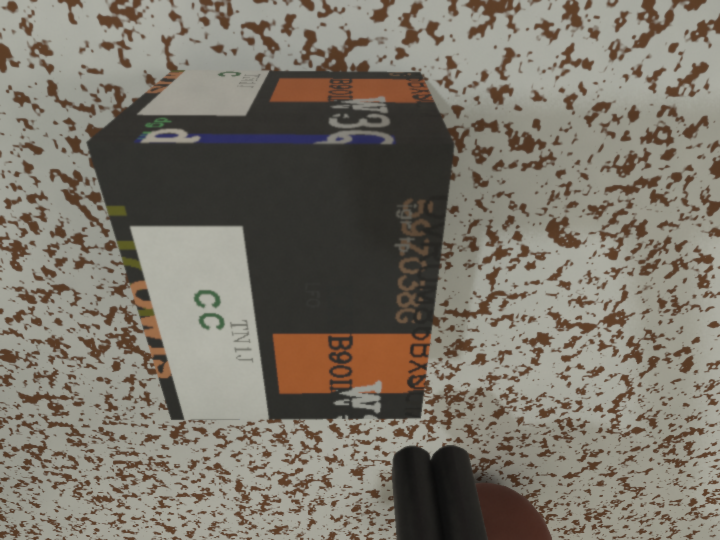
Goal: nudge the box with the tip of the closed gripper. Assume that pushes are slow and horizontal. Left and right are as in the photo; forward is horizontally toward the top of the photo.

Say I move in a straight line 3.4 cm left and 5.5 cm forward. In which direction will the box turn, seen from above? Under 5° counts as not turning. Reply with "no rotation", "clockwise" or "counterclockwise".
no rotation

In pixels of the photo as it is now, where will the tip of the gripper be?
[283, 297]
